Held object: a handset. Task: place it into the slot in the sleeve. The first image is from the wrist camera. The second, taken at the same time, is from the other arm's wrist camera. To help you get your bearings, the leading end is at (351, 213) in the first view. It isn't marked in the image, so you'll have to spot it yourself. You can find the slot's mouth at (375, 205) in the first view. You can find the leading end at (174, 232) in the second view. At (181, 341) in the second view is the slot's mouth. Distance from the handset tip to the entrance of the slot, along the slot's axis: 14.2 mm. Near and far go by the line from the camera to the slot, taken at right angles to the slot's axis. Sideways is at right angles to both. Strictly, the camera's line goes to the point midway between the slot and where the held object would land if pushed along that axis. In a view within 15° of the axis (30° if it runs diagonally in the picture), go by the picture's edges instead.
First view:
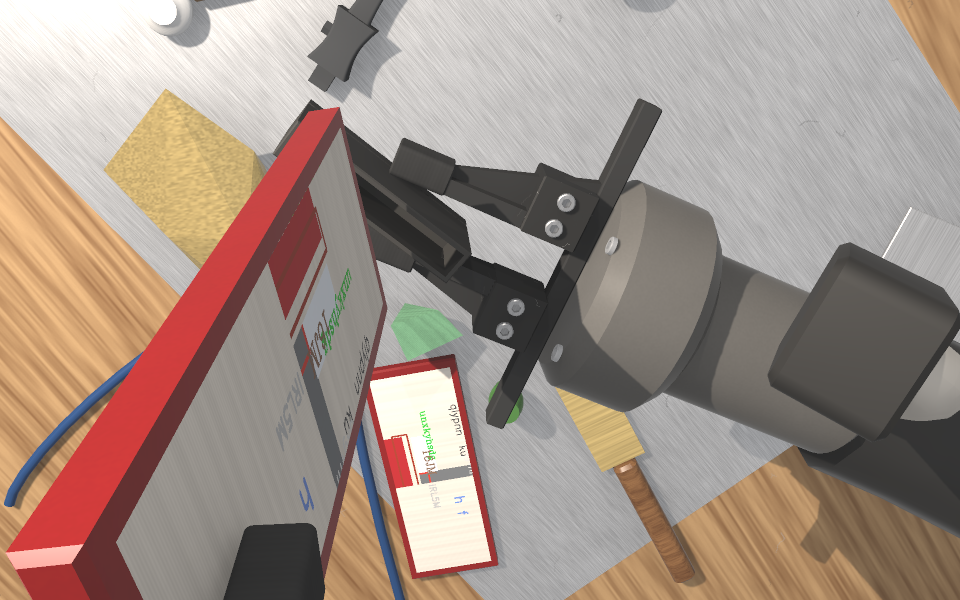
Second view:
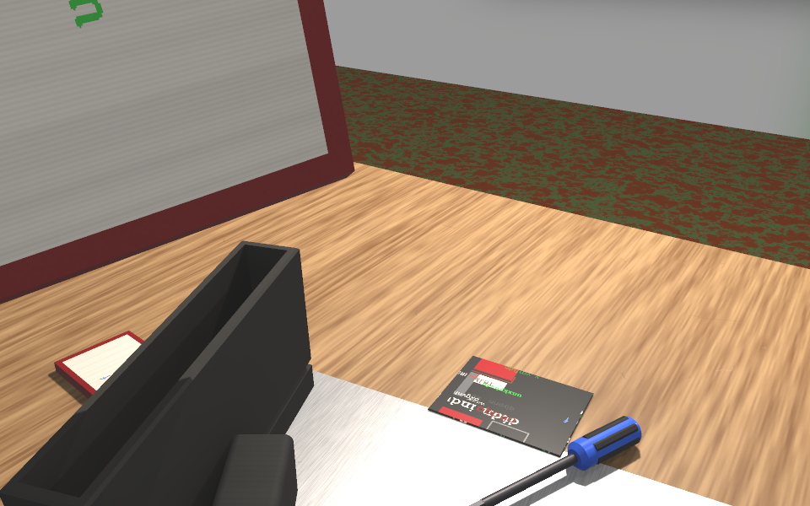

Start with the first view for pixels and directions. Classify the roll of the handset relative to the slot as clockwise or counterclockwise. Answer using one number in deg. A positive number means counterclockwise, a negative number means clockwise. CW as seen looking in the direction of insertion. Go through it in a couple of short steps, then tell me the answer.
Across its leading end, its midline runs from (340, 215) to (361, 212)
Matched to the slot, that would run from (344, 221) to (357, 206)
So it's rolled about 41° clockwise
So: -41
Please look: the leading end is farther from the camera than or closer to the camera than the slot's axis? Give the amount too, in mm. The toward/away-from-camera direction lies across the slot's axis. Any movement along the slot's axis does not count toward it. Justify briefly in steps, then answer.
The first view: leading end at (351, 213), slot at (375, 205)
The second view: leading end at (174, 232), slot at (181, 341)
Let g be the gap along the axis, d the offset away from the first view's camera, and s the offset to the right in the first view
s ≈ -5.6 mm
In the first view it looks 2.8 mm out along the axis: 0.29 g + 0.96 d + 0.04 s = 2.8
In the second view it looks 14.6 mm out along the axis: 0.82 g + 0.11 d - 0.57 s = 14.6
Solving: g = 14.1 mm, d = -1.1 mm
So: Closer, 1.1 mm
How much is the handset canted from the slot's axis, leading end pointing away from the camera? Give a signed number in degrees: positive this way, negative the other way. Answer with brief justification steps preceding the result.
Leading end at (351, 213)
50 mm back along its center line: (312, 314)
If it were straight, that would be at (333, 292)
The difference has a component of 26.5 px farther from the camera
At about 4.77 px/mm, that's 26.5 / 4.77 = 5.6 mm
Its tail end leans asin(5.6 / 50) = 6° that way, so its leading end points closer to the camera
So: -6
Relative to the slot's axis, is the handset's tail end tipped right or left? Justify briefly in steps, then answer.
Leading end at (351, 213)
50 mm back along its center line: (312, 314)
If it were straight, that would be at (333, 292)
The difference has a component of 17.5 px left
At about 5.29 px/mm, that's 17.5 / 5.29 = 3.3 mm
Its tail end leans asin(3.3 / 50) = 4° that way, so its leading end points right
So: Left
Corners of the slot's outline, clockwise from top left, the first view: (299, 129), (464, 255), (445, 276), (280, 153)
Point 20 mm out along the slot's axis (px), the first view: (371, 230)
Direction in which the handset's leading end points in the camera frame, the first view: [0.02, -0.47, 0.88]
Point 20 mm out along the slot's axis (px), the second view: (153, 214)
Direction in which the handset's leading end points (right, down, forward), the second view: [0.14, 0.87, 0.46]
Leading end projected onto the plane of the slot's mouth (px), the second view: (192, 317)
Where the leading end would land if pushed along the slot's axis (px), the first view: (354, 197)
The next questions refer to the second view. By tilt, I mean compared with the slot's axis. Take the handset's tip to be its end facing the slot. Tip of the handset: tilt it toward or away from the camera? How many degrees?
Away, 5°
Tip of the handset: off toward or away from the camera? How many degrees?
Toward, 5°
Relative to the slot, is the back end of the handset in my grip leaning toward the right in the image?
No
